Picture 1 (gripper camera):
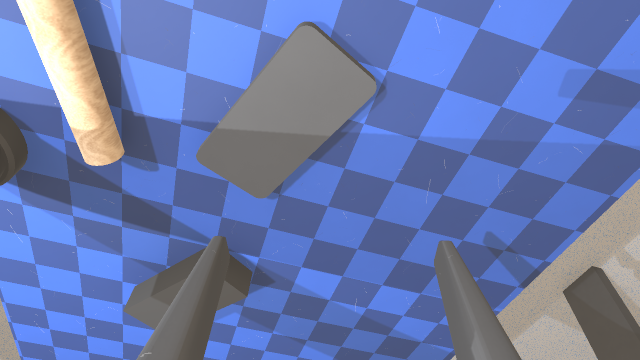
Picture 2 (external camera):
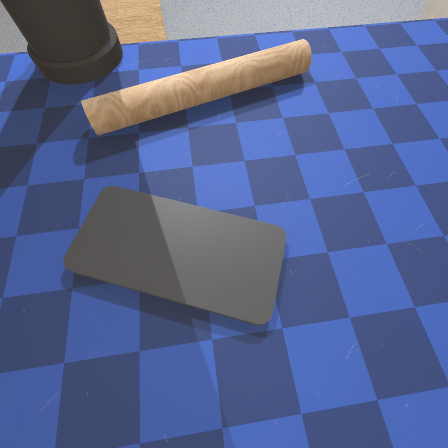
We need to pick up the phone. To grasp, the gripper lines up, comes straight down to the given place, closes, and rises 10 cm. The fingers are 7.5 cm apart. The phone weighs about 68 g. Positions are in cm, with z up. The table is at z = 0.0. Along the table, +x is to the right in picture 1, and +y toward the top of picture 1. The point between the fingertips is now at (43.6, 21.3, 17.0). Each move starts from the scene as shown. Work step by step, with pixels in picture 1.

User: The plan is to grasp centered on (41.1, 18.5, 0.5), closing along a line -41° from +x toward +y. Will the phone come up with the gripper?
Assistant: Open fingertips: (256, 69) and (336, 131)
Their height above the table: 0.5 cm
Way in: clear.
The fingers overlap it by 0.4 cm from their tips.
Width at the pads: 6.8 cm
Once gripped, the pads press on it head-on.
Weight: about 68 g
Center of mass: (280, 122), 2.3 cm horizontally from the middle of where it's gripped
The pads can hold that.
Answer: Yes.

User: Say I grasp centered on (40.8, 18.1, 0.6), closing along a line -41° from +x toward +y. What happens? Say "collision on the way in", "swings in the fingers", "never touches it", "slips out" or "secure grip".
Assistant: Open fingertips: (253, 74) and (332, 136)
Their height above the table: 0.6 cm
Way in: clear.
The fingers overlap it by 0.3 cm from their tips.
Width at the pads: 6.8 cm
Once gripped, the pads press on it head-on.
Weight: about 68 g
Center of mass: (280, 122), 1.8 cm horizontally from the middle of where it's gripped
The pads can hold that.
Answer: secure grip

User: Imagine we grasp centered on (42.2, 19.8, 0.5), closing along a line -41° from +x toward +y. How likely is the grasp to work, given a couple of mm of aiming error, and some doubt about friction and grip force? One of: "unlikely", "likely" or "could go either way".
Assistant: Open fingertips: (271, 50) and (352, 117)
Their height above the table: 0.5 cm
Way in: clear.
The fingers overlap it by 0.4 cm from their tips.
Width at the pads: 6.8 cm
Once gripped, the pads press on it head-on.
Weight: about 68 g
Center of mass: (280, 122), 4.0 cm horizontally from the middle of where it's gripped
The pads can hold that.
Answer: likely

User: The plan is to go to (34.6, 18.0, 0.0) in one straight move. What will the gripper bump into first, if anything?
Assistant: Path of the gripper's tip: (331, 249) to (213, 103)
Height above the table: 17.0 cm to 0.0 cm
After 18.6 cm, a finger hits the phone at (267, 100).
Answer: The phone
